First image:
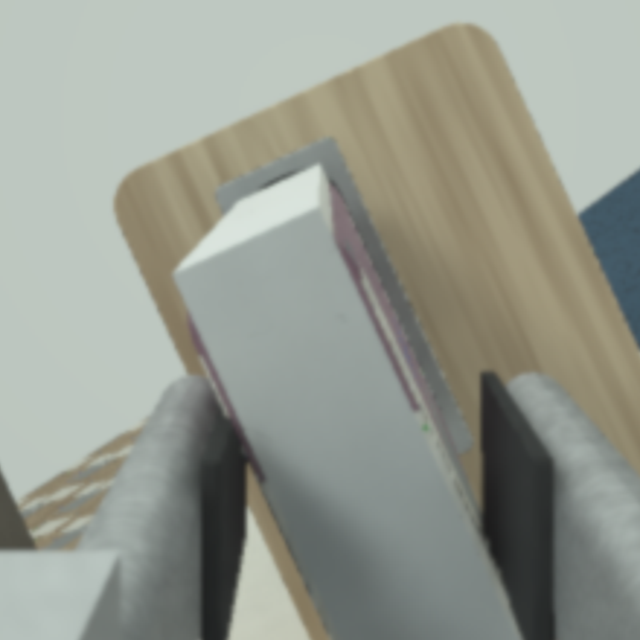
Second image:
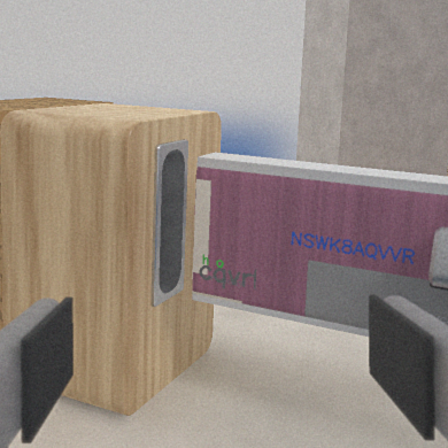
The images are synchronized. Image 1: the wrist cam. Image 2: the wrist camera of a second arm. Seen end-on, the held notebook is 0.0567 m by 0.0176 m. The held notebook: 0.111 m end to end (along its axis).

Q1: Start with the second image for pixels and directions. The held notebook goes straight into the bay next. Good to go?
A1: Yes. It's lined up and straight, so push it straight in.
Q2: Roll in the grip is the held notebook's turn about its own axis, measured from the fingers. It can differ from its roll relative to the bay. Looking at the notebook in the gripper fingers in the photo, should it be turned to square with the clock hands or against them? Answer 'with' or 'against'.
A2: with
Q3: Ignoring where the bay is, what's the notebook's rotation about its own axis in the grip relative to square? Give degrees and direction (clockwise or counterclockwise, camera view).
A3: 24° counterclockwise
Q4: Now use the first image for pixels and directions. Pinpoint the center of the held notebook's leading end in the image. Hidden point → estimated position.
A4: (347, 329)
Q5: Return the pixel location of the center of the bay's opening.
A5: (344, 319)
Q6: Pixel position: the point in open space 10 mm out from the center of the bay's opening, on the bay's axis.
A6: (345, 327)
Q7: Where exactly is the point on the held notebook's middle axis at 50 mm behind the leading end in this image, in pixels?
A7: (353, 384)
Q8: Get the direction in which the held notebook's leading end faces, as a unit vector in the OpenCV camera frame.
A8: [0.00, 0.00, 1.00]
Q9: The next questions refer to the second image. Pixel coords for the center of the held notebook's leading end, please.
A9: (203, 226)
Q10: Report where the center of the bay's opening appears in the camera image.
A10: (172, 222)
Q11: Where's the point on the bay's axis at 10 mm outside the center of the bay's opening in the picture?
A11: (194, 225)
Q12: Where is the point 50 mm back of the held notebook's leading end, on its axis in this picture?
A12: (329, 246)
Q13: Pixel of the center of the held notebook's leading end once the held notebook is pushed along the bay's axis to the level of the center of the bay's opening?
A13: (172, 221)
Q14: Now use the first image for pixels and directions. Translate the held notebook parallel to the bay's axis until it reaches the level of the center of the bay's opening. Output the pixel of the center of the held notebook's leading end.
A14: (346, 318)
